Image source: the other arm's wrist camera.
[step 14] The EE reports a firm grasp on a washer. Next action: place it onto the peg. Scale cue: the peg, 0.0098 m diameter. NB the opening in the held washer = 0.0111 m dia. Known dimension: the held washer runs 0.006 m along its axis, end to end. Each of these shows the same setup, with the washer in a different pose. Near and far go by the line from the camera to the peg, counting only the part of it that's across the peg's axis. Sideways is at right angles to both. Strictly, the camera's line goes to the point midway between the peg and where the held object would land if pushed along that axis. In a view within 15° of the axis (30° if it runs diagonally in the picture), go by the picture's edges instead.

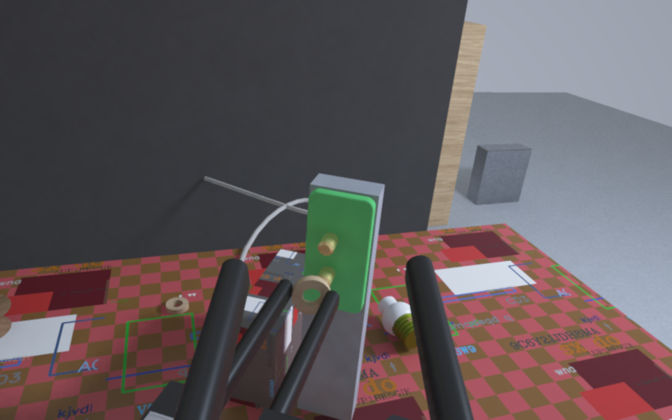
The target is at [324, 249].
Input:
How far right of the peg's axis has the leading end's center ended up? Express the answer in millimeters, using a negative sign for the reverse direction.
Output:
5.2
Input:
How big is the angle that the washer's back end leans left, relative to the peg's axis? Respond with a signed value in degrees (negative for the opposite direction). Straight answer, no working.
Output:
-15
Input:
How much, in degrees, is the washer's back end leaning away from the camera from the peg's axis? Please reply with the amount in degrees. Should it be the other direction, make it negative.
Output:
-13
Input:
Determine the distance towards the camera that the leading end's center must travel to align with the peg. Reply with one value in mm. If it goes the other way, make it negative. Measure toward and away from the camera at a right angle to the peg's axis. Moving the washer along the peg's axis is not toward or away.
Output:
9.8
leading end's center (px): [311, 292]
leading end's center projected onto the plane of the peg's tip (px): [325, 265]
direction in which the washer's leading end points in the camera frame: [-0.08, -0.34, 0.94]

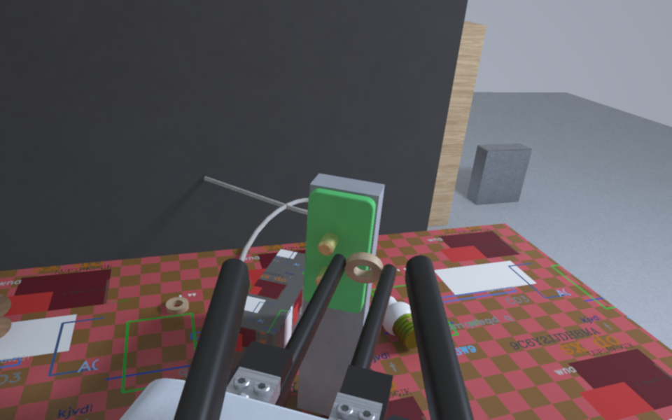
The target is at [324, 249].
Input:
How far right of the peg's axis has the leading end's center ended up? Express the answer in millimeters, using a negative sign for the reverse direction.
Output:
25.1
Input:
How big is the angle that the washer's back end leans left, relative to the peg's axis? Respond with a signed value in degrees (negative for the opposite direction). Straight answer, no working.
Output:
-11
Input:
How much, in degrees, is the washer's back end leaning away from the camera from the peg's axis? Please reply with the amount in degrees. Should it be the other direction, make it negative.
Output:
16
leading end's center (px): [364, 264]
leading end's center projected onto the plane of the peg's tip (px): [366, 259]
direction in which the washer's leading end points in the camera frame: [0.17, -0.68, 0.71]

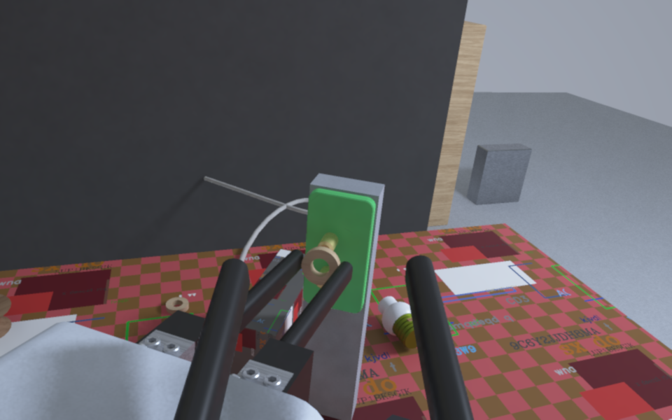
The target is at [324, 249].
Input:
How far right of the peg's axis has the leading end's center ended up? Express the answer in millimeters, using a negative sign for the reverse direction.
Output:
2.9
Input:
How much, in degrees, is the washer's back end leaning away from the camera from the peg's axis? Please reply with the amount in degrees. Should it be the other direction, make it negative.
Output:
-8
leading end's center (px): [322, 263]
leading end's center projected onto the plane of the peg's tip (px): [329, 250]
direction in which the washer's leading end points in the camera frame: [0.22, -0.27, 0.94]

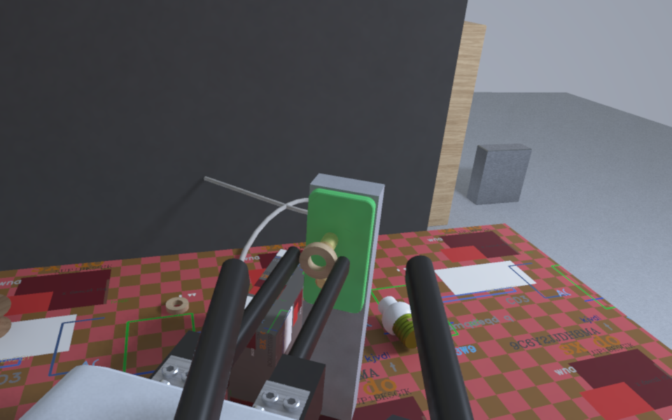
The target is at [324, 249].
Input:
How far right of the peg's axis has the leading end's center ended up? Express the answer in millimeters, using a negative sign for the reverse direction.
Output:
0.0
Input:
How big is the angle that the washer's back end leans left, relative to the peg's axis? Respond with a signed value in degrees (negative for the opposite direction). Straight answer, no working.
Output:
0
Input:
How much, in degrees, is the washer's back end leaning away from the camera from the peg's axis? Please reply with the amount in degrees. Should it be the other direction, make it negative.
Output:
0
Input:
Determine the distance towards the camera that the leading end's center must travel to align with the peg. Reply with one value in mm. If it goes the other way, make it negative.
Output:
0.0
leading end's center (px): [319, 258]
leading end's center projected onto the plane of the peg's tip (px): [324, 249]
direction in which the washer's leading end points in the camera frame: [0.25, -0.40, 0.88]
